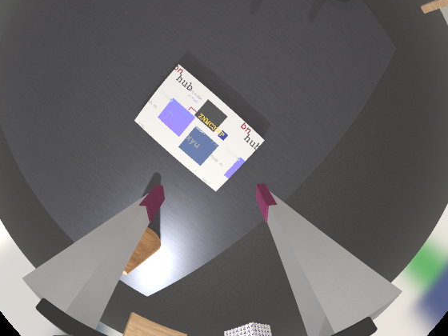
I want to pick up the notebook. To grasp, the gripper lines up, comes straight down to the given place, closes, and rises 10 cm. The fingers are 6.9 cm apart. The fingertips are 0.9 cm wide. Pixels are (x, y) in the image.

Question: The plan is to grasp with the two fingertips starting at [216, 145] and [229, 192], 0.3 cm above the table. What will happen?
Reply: A finger hits the notebook on the way in.
